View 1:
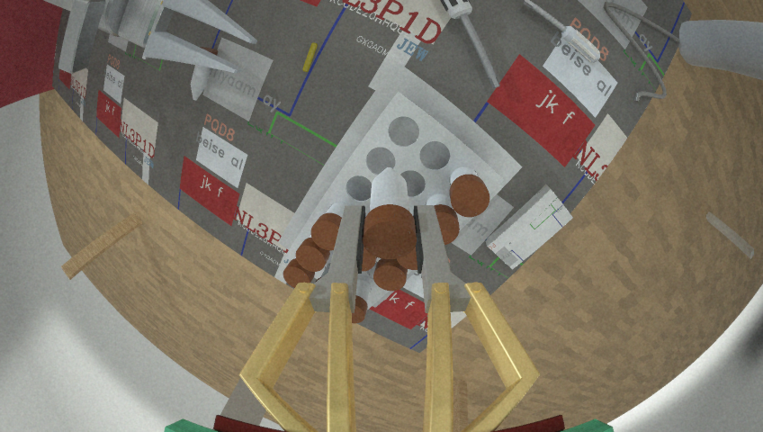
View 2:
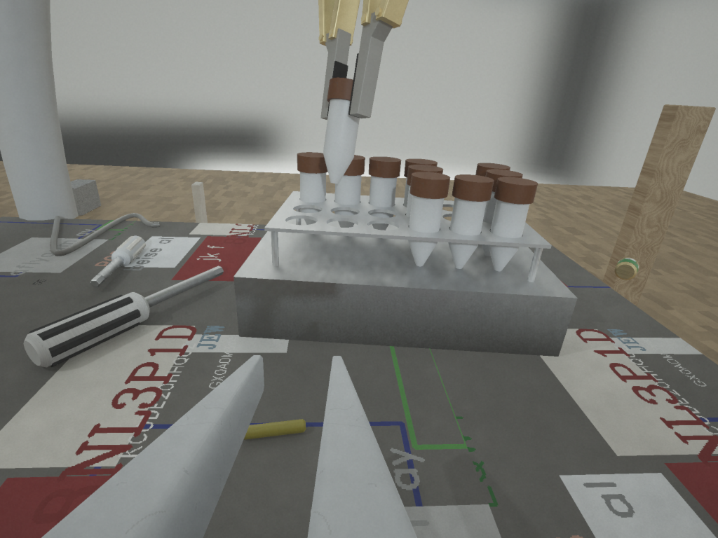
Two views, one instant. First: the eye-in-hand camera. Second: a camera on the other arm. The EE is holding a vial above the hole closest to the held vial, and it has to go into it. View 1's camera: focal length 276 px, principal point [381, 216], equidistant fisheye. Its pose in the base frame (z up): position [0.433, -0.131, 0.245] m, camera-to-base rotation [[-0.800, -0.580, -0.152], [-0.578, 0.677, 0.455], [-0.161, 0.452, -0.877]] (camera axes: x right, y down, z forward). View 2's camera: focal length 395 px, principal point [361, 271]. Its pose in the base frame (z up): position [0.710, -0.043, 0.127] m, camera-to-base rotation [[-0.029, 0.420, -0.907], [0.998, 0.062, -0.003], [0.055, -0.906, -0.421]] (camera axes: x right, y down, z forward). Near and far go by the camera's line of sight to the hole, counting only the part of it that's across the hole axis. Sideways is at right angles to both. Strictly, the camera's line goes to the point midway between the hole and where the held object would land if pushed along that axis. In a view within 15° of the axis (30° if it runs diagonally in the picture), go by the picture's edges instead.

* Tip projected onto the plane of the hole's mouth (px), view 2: [333, 218]
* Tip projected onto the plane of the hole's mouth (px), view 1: [393, 160]
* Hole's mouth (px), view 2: [342, 222]
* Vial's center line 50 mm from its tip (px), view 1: [389, 216]
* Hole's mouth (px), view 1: [380, 161]
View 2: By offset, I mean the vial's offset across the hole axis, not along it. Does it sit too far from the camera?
Yes.
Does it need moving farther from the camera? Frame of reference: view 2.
No.
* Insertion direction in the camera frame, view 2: [-0.05, 0.91, 0.42]
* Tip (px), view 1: [389, 170]
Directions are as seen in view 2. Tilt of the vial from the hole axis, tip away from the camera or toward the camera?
Toward
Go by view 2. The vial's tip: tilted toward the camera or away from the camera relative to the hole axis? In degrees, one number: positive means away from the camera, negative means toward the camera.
-14
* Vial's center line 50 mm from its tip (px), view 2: [344, 112]
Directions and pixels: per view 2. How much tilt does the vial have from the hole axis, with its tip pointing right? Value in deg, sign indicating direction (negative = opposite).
-7
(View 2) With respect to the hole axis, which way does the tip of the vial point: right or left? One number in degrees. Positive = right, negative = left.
-7
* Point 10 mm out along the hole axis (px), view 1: [378, 165]
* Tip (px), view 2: [334, 183]
